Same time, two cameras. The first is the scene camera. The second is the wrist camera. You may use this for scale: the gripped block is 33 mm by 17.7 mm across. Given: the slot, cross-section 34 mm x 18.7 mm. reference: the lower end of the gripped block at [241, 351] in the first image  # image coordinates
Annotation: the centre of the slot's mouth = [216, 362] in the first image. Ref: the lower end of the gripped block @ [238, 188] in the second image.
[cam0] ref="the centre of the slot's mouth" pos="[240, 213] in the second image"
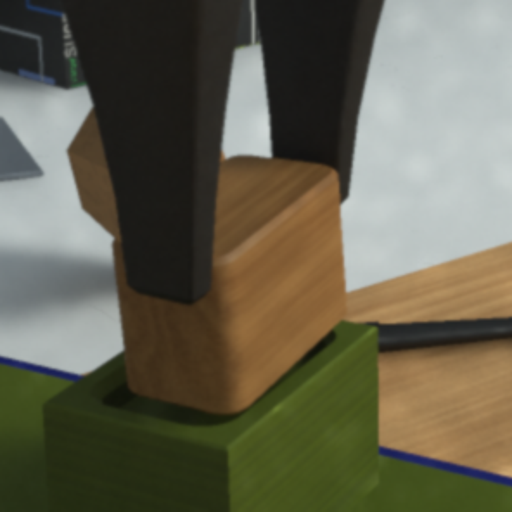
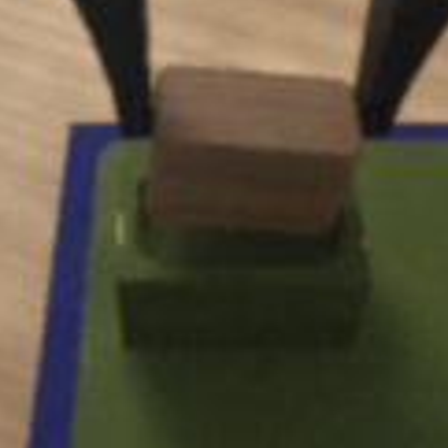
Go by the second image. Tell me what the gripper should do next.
Swing the gripped block's tail end 5° left, pivoting on its leading end. Shift the gripped block 0.6 mm right and 3.7 mm closer to the camera. Then slide it straight in.

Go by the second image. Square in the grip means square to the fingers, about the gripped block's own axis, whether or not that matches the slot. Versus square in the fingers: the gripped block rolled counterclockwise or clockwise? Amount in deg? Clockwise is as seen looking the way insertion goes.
1° clockwise

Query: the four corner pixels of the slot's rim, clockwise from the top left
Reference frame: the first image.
[89, 395], [218, 307], [335, 330], [214, 426]

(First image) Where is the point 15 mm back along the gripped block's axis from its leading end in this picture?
[231, 249]

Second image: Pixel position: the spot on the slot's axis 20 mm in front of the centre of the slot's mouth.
[246, 139]

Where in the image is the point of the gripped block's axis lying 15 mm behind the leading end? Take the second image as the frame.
[251, 134]

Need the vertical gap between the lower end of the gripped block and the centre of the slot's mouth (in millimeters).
2.3

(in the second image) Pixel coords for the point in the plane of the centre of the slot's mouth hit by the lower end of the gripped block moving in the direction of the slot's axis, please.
[238, 196]

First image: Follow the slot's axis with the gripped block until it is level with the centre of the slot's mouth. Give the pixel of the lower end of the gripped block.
[241, 366]
